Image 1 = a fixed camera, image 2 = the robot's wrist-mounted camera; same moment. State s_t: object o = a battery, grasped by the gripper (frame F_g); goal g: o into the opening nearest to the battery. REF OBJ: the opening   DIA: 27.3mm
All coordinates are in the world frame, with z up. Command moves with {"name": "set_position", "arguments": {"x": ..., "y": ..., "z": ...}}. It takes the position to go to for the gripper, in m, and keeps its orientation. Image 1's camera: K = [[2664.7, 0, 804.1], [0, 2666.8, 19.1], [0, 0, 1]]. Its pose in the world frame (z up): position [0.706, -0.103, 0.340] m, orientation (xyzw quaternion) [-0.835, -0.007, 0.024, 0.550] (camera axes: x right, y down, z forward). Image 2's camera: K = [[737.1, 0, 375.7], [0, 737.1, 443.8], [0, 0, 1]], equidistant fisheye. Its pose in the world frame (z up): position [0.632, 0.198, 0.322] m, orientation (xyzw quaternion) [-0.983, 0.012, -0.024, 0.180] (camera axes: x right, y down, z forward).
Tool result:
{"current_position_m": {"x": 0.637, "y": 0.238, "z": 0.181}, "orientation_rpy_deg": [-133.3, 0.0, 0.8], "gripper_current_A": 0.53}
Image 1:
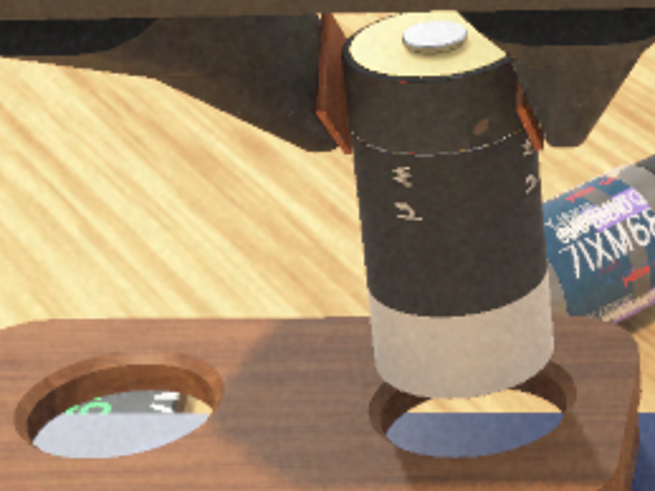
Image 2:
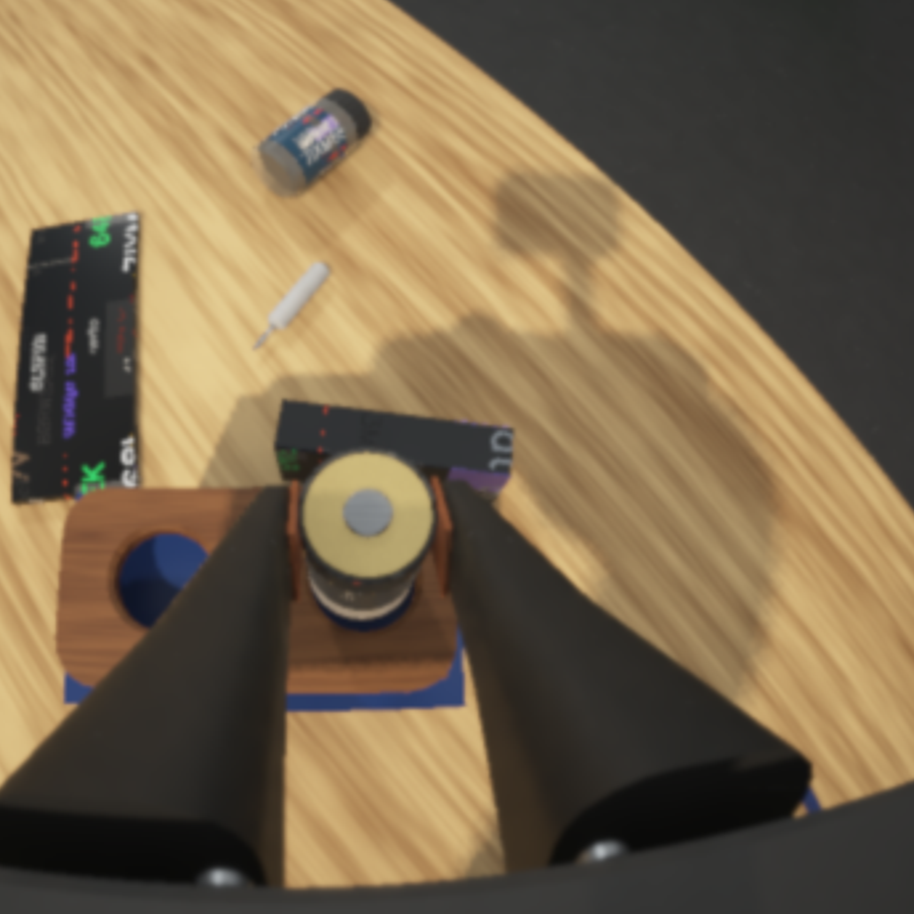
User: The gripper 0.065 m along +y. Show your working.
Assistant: Now at {"x": 0.637, "y": 0.238, "z": 0.181}
Move by {"x": 0.000, "y": 0.065, "z": 0.000}
x: 0.637 + 0.000 = 0.637
y: 0.238 + 0.065 = 0.303
z: 0.181 + 0.000 = 0.181
So: {"name": "set_position", "arguments": {"x": 0.637, "y": 0.303, "z": 0.181}}
